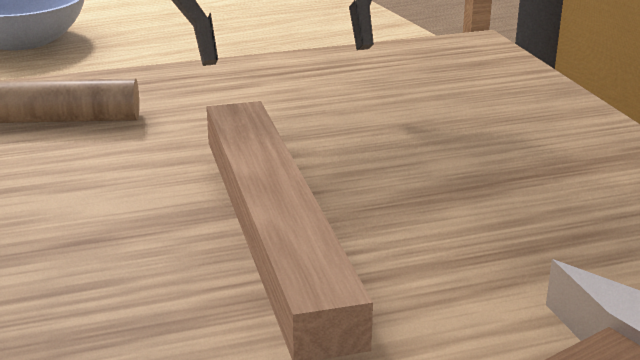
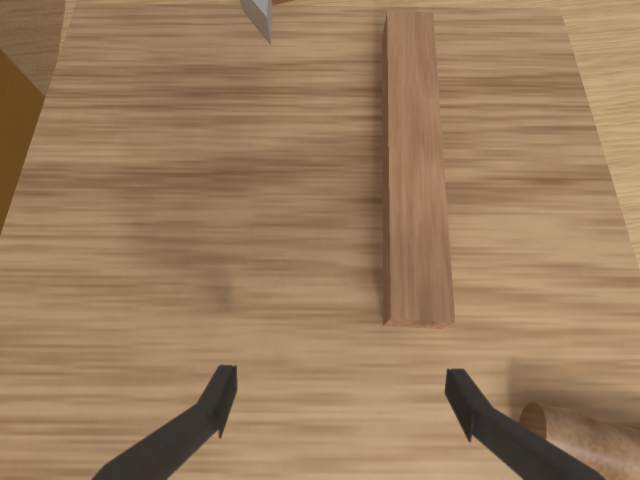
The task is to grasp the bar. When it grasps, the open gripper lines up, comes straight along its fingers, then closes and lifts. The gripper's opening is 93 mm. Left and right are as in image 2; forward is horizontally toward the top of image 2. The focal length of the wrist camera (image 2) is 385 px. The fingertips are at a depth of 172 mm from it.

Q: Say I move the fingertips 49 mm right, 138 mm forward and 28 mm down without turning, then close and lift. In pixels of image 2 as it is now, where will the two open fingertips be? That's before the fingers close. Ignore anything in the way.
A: (337, 151) and (482, 153)

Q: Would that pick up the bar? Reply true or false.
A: true

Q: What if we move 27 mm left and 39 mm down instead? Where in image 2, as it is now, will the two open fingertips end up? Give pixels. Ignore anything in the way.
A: (201, 378) and (373, 381)

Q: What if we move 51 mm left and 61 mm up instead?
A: (25, 372) and (337, 377)
